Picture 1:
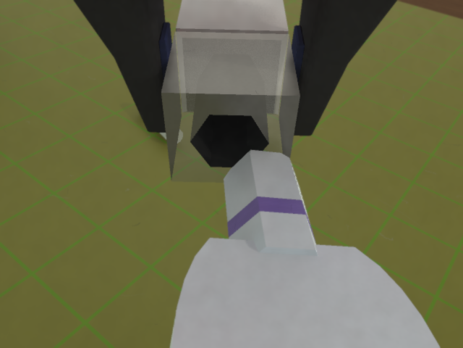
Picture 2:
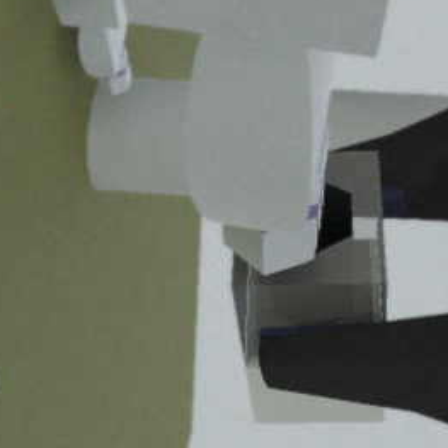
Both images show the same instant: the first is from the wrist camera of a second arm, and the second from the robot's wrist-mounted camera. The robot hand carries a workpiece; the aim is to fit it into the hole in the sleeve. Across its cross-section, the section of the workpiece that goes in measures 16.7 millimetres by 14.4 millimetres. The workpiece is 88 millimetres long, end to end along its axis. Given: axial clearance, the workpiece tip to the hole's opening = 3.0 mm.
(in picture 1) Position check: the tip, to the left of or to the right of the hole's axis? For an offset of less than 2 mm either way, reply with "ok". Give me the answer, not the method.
Right
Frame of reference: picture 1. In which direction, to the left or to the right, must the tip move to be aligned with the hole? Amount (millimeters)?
6.5 mm left
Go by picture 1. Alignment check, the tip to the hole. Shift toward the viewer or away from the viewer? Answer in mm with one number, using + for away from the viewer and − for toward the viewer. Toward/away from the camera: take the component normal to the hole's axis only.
-6.0
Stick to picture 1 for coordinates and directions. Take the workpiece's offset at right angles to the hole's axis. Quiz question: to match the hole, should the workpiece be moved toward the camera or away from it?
Toward it
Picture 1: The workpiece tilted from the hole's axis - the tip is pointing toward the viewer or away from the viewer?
Away
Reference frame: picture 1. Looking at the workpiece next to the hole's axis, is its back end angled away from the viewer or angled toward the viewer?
Toward
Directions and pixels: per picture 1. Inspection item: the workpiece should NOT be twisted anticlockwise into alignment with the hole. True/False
False
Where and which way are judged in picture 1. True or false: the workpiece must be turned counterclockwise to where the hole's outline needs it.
True
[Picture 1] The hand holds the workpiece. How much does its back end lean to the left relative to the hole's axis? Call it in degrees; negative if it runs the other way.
-5
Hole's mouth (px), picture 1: (229, 142)
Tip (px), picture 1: (259, 171)
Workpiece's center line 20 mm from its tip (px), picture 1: (273, 242)
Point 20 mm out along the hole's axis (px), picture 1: (228, 214)
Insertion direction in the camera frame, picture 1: [0.01, -0.71, 0.71]
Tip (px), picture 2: (272, 238)
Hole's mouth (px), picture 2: (308, 214)
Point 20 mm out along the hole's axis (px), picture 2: (303, 137)
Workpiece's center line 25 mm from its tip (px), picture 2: (274, 150)
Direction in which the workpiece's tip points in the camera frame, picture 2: [0.00, 0.66, 0.75]
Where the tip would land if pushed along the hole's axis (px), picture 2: (273, 249)
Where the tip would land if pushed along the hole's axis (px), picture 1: (259, 162)
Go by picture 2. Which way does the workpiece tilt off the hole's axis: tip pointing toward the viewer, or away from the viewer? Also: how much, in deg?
5° away
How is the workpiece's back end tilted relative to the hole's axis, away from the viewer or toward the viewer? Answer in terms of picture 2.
Toward
